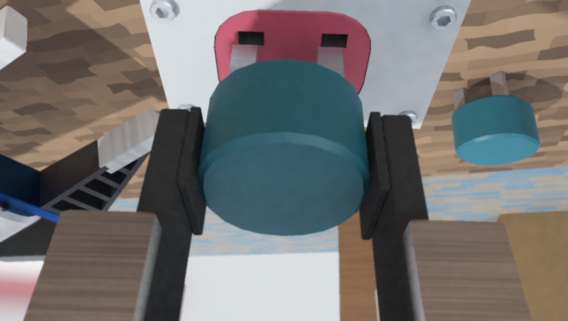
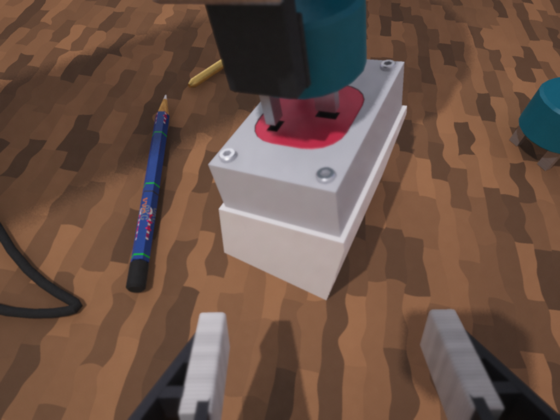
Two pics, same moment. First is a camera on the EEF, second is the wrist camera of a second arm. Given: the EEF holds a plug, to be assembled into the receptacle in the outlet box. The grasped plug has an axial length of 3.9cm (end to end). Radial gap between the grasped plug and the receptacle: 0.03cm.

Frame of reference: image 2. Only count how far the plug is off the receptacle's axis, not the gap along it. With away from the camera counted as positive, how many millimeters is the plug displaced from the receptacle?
-2 mm
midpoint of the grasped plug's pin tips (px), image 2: (309,107)
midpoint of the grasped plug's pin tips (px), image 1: (286,77)
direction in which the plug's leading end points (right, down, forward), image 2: [0.17, 0.67, 0.72]
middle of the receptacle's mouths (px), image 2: (309,112)
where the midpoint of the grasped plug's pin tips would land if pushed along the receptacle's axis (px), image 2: (310,114)
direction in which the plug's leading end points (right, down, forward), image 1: [0.02, -0.81, 0.59]
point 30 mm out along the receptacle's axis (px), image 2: (299,36)
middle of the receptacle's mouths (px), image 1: (291,66)
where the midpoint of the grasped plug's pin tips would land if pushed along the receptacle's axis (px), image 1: (286,68)
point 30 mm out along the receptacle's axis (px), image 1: (289,151)
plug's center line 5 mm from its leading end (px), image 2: (307,95)
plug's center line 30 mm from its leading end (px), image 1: (284,164)
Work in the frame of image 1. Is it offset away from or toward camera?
Away
